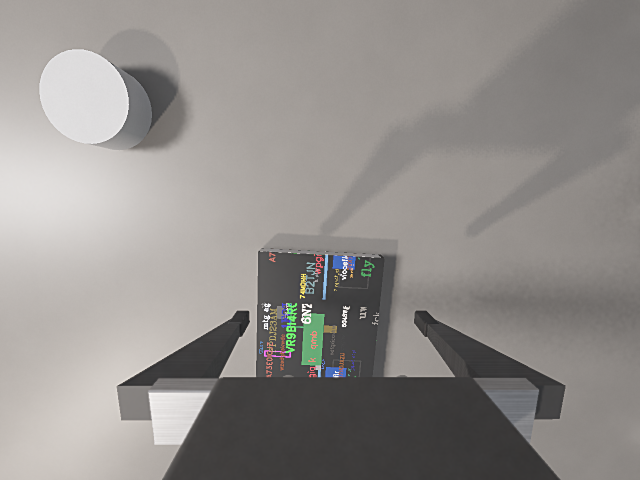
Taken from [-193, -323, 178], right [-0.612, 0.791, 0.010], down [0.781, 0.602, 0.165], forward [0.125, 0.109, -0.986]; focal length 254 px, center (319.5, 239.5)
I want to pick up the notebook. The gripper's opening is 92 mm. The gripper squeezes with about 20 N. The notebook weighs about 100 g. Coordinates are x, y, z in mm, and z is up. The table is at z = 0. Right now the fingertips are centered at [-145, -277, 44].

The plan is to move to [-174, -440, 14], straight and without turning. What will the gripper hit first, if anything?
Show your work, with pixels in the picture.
Path of the gripper's tip: [332, 316] to [143, 100]
Height above the table: 44 mm to 14 mm
After 131 mm, a finger hits the cylinder at [102, 139].
Answer: The cylinder
